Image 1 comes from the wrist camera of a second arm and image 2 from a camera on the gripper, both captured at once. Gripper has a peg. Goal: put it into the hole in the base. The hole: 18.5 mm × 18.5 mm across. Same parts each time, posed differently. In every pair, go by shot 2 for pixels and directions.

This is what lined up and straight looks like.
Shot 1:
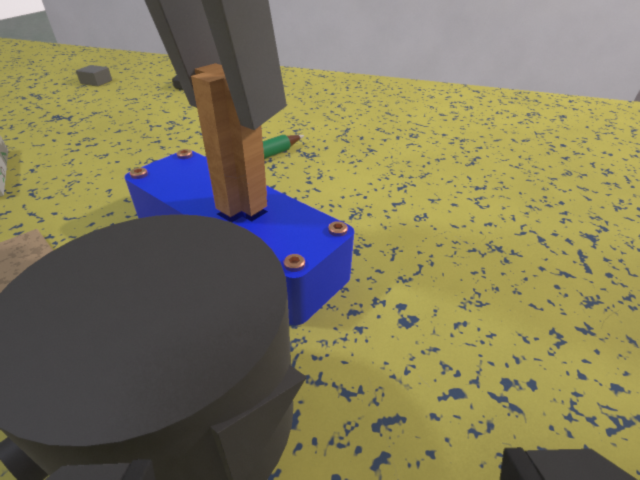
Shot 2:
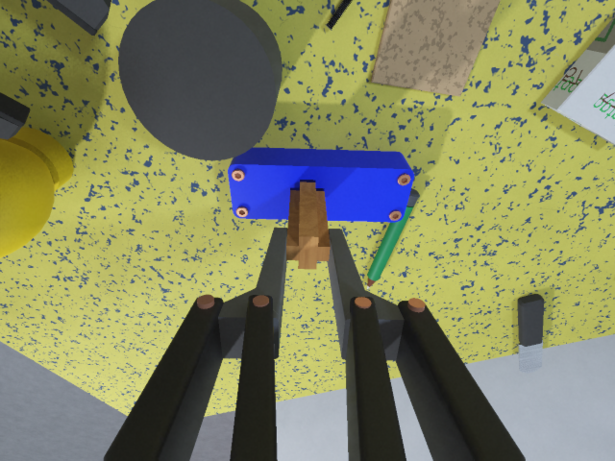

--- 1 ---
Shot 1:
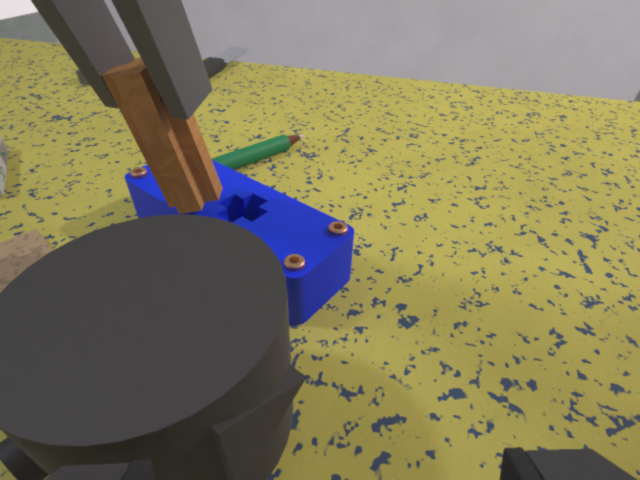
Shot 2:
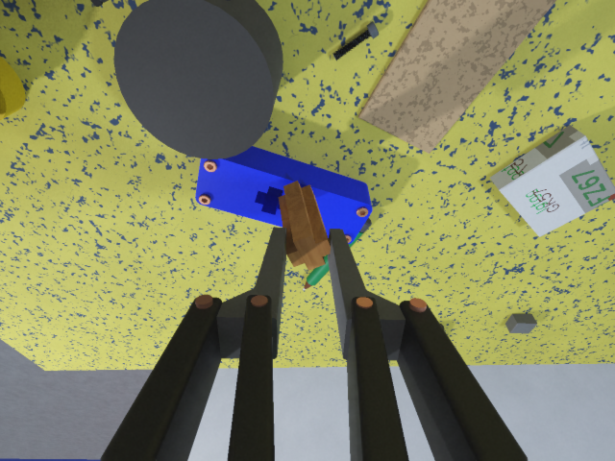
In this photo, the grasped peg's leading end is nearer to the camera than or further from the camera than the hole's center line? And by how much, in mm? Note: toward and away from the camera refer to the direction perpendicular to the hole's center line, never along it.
Nearer, 9.2 mm
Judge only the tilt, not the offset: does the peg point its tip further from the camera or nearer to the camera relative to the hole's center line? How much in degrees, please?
Further, 6 deg
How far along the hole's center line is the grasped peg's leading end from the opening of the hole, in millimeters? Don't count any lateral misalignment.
5.4 mm

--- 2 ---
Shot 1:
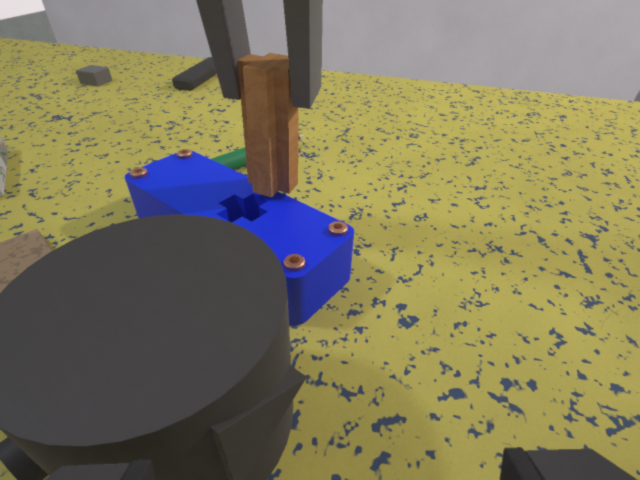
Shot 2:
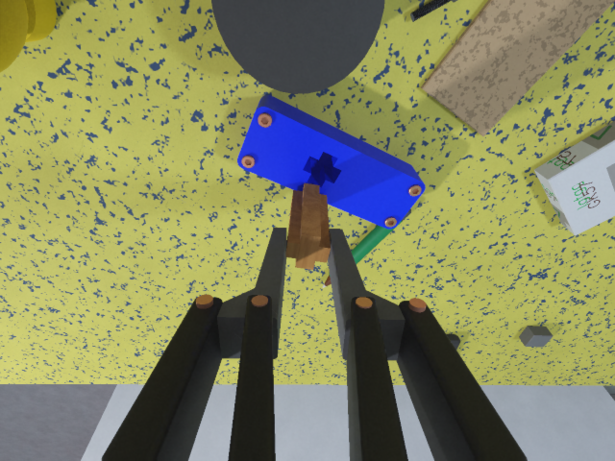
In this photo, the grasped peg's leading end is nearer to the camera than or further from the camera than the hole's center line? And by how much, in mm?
Further, 15.1 mm
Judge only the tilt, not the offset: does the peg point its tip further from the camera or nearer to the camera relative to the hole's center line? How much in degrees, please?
Further, 1 deg
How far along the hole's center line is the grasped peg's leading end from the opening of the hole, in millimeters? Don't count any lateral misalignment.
2.4 mm

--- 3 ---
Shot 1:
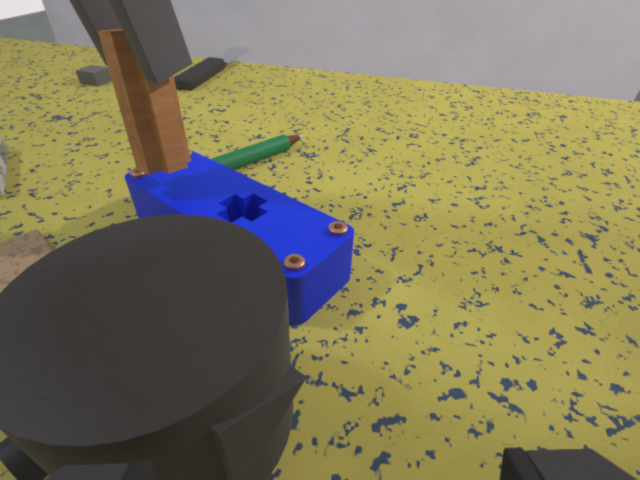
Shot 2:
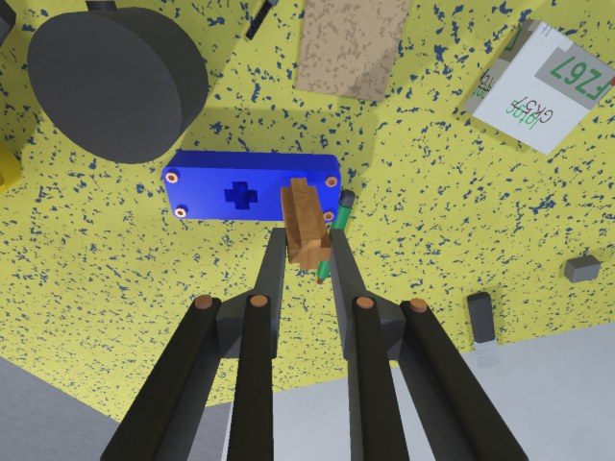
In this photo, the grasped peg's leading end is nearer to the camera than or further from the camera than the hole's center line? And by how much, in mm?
Nearer, 14.8 mm
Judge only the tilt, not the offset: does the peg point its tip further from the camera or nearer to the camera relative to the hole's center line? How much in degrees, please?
Nearer, 4 deg
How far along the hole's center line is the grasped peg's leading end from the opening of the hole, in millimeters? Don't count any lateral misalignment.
9.8 mm
